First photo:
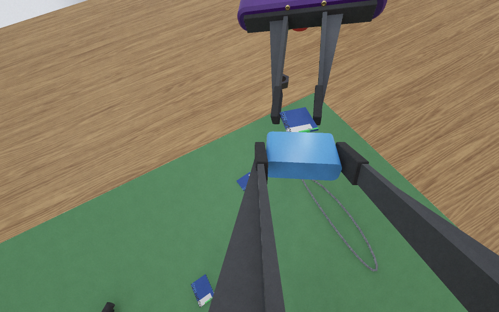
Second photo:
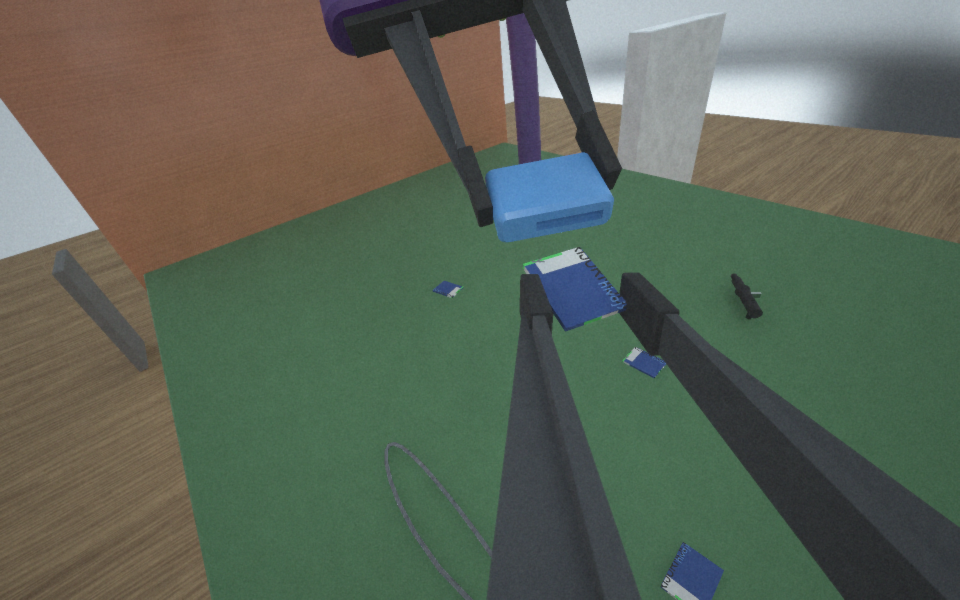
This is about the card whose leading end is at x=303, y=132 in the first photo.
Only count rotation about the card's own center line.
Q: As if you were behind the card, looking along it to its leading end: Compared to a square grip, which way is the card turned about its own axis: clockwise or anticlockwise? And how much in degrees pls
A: Anticlockwise, 0.4°
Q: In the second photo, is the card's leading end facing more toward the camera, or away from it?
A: Away
